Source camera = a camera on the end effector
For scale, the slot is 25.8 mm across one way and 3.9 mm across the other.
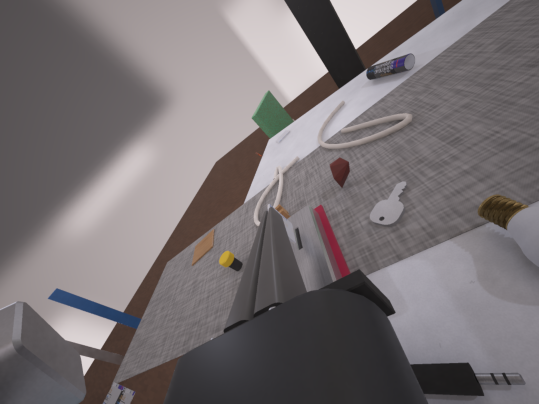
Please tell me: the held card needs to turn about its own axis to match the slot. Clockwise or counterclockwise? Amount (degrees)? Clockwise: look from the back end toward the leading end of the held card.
0°
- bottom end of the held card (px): [293, 233]
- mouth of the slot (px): [298, 237]
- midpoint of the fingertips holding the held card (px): [272, 213]
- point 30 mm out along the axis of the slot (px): [276, 219]
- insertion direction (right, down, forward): [0.67, 0.59, 0.45]
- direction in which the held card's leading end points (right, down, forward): [0.67, 0.59, 0.45]
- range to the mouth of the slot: 19.6 cm
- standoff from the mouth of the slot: 8.1 mm
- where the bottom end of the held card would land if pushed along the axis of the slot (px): [298, 238]
